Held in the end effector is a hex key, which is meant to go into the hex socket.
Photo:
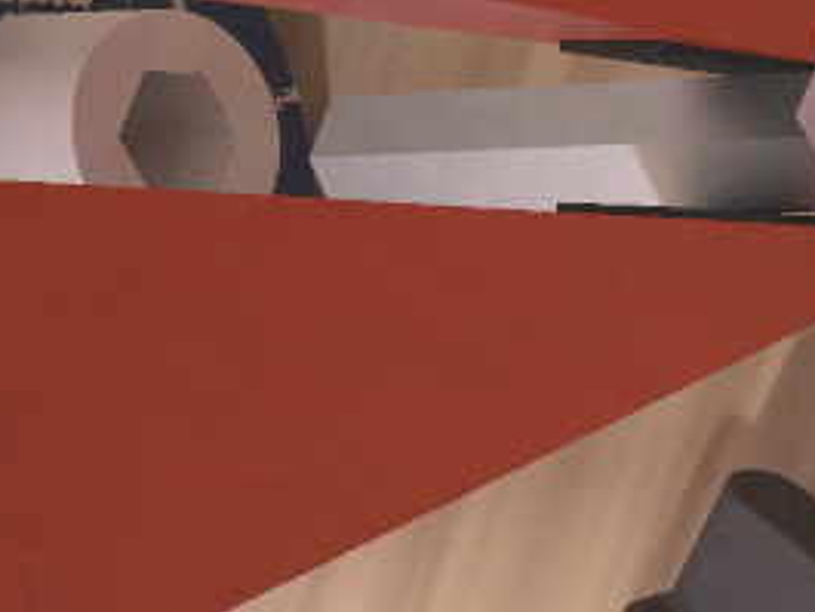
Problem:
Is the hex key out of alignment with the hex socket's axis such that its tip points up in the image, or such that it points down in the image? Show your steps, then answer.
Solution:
Tip at (354, 162)
30 mm back along its center line: (764, 145)
If it were straight, that would be at (751, 159)
The difference has a component of 14.4 px up in the image
At about 17.29 px/mm, that's 14.4 / 17.29 = 0.8 mm
Its back end leans asin(0.8 / 30) = 2° that way, so its tip points down in the image
So: Down
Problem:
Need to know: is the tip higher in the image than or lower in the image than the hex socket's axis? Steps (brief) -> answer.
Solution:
Tip at (354, 162), hex socket at (180, 136)
Gap along the axis ≈ 10.8 mm
Pushed straight in, it lands at (225, 163)
Its miss has a component of 27.0 px down in the image
Scale that way ≈ 15.84 px/mm
Offset = 27.0 / 15.84 = 1.7 mm
So: Lower
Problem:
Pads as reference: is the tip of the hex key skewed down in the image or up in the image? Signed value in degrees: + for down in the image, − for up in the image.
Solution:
3
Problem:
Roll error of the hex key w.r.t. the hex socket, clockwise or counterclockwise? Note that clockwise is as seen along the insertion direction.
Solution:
Clockwise
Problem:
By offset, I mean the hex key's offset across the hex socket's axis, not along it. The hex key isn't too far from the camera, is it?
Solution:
Yes, it is.
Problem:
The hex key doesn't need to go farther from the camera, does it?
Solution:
No, it doesn't.
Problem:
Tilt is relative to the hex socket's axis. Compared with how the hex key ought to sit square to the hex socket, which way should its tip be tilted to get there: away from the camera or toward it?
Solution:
Away from the camera
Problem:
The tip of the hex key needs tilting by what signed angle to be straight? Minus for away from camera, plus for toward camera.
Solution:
-3°
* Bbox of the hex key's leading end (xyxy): [311, 107, 395, 216]
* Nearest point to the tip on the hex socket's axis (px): (311, 134)
